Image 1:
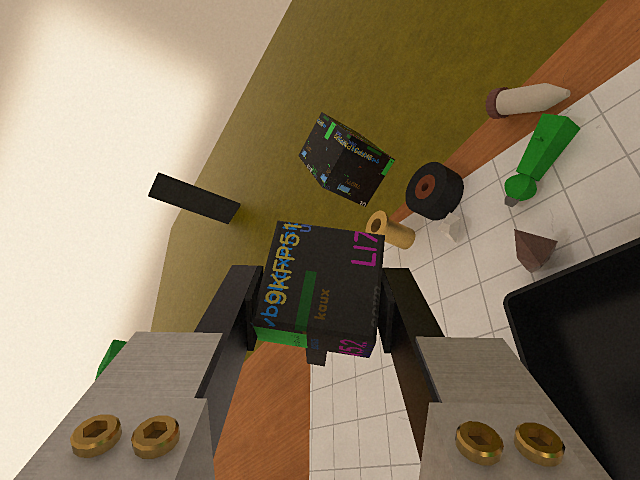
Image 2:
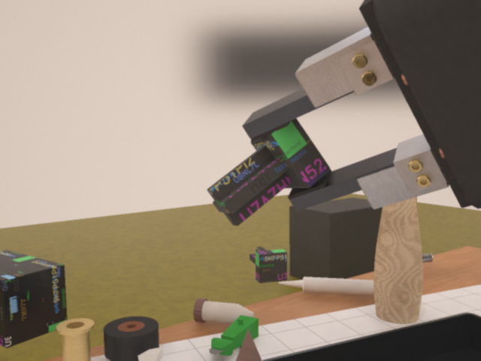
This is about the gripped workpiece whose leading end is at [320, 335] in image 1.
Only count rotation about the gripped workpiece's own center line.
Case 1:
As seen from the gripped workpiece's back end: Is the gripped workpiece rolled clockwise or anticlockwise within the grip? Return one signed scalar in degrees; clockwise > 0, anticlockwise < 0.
8
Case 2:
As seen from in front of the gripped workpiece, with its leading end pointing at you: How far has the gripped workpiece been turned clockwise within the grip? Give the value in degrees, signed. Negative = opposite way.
-8
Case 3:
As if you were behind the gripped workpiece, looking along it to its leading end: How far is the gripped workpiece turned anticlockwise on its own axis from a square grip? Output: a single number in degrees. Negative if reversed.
-8
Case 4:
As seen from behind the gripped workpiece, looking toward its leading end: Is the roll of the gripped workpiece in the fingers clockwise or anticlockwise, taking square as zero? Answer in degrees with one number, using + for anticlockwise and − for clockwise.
-8
